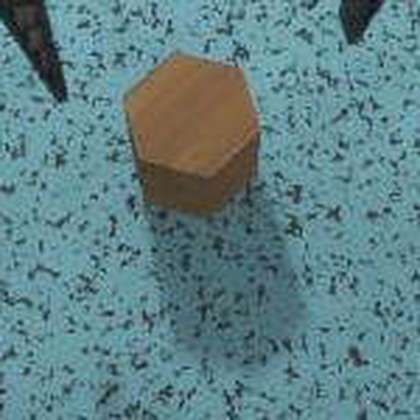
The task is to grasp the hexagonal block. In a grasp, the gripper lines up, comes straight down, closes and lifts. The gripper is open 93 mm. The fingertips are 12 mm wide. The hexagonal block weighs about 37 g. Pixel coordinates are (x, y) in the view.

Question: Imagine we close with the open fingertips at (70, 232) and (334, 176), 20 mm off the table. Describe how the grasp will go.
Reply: It slips out as the fingers close.
